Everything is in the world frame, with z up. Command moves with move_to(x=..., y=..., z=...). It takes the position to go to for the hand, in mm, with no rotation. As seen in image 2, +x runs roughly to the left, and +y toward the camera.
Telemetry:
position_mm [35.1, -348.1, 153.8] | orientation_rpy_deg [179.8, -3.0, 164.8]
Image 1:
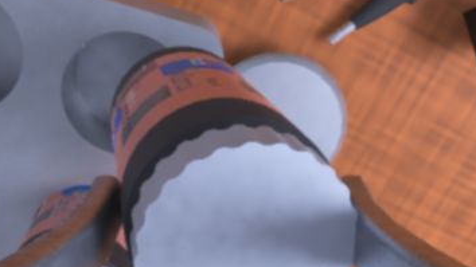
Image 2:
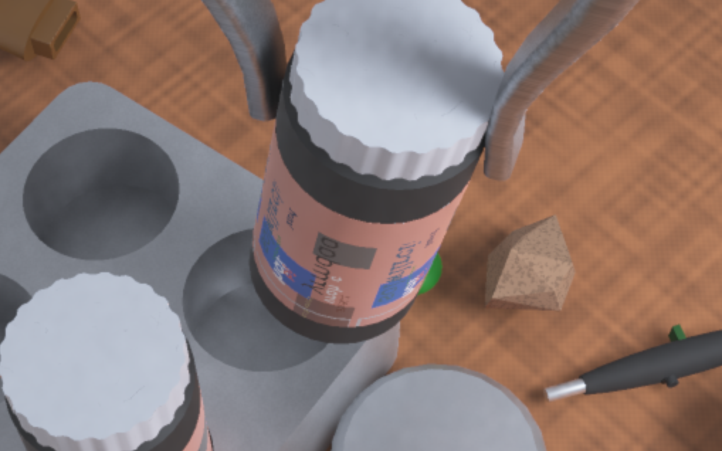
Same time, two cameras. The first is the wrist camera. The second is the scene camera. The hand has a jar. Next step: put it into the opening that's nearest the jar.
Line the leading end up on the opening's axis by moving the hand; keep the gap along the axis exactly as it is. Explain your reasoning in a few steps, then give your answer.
Now at [35.1, -348.1, 153.8]
Move by [22.7, -5.9, 0.0]
x: 35.1 + 22.7 = 57.8
y: -348.1 - 5.9 = -354.0
z: 153.8 + 0.0 = 153.8
=> move_to(x=57.8, y=-354.0, z=153.8)
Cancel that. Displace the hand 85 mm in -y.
move_to(x=35.1, y=-433.1, z=153.8)
